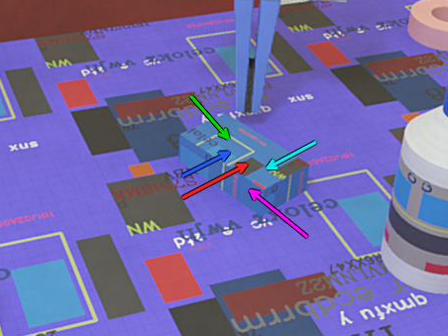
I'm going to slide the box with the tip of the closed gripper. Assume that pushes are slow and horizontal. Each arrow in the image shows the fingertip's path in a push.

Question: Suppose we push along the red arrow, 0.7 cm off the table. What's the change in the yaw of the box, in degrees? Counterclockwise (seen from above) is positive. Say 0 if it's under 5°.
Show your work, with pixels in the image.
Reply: The push goes from (183, 197) to (245, 164).
In the image, it goes mostly right.
The center of mass is at (242, 162).
The push's line passes through the center of mass.
Pushing right, through the center of mass, slides it with almost no turn.
Answer: 0
